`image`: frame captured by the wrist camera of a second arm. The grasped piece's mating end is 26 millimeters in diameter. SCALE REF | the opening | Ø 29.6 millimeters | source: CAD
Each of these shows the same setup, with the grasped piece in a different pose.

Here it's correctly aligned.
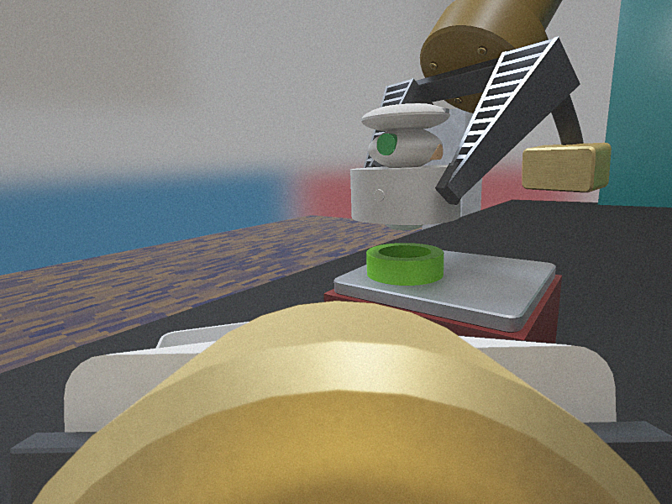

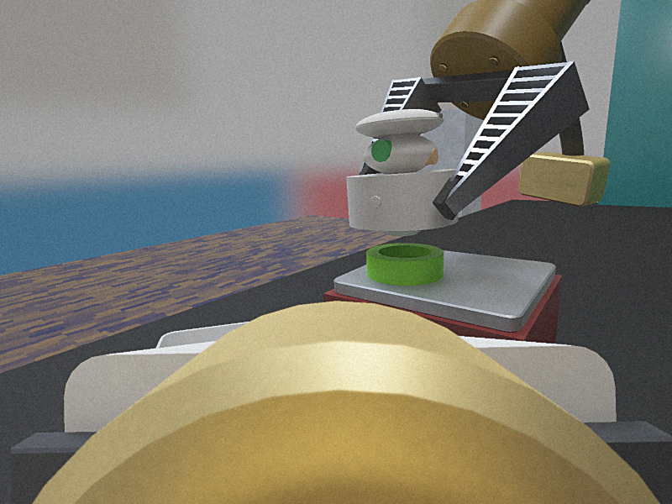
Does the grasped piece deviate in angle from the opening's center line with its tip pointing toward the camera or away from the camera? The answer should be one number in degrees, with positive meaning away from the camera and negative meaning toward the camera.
-1

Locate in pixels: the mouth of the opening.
(404, 251)

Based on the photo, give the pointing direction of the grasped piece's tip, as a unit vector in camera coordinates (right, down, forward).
[0.07, 0.98, 0.20]

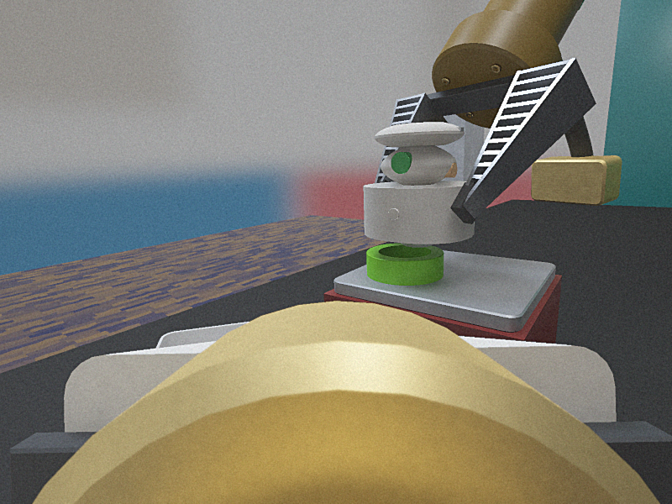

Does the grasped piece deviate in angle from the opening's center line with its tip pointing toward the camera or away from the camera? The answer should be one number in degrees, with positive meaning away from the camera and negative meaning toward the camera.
0

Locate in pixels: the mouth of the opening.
(404, 251)

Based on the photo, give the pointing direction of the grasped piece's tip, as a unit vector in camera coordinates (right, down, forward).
[0.04, 0.97, 0.22]
